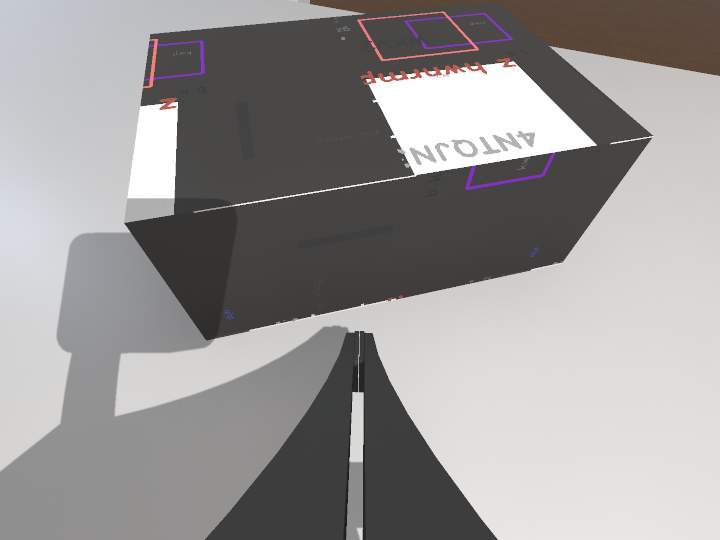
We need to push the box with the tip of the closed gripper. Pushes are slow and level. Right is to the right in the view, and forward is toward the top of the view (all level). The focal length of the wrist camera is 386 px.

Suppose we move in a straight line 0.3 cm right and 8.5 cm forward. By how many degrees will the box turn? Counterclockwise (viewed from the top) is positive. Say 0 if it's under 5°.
0

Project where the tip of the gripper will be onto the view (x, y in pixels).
(365, 184)

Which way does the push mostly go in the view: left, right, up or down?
up

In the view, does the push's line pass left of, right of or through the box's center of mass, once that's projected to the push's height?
Through it
